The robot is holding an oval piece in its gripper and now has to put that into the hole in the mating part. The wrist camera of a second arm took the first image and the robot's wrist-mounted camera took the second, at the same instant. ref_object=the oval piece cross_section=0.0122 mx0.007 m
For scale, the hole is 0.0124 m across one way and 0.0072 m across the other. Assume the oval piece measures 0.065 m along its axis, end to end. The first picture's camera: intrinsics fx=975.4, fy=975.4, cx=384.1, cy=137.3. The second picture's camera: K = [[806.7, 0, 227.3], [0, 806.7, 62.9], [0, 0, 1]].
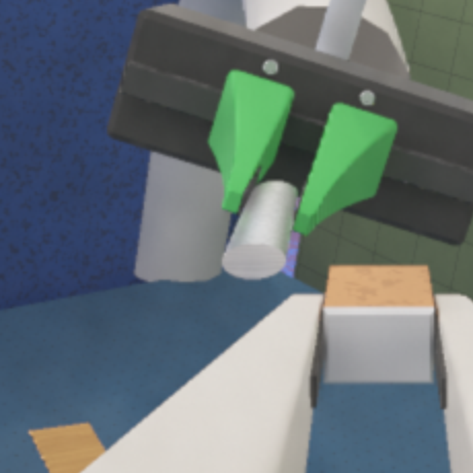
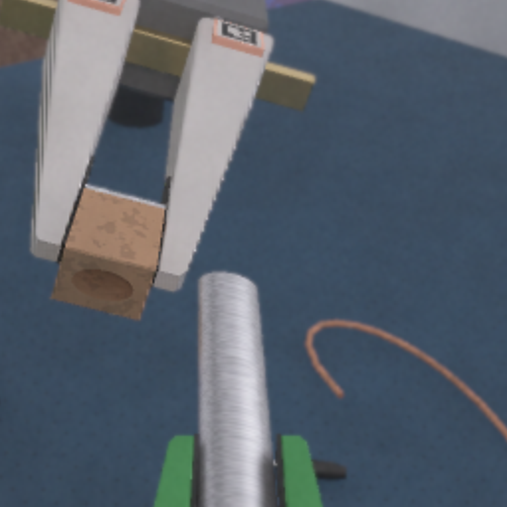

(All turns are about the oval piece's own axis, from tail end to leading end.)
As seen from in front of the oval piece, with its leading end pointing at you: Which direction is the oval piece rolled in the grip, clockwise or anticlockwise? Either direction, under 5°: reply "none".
Anticlockwise

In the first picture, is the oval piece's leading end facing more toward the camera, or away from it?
Toward

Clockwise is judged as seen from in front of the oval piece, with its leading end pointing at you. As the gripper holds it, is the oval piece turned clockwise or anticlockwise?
Anticlockwise

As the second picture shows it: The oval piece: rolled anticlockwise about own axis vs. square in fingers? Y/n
No

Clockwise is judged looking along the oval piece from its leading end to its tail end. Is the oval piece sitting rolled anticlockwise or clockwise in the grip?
Anticlockwise
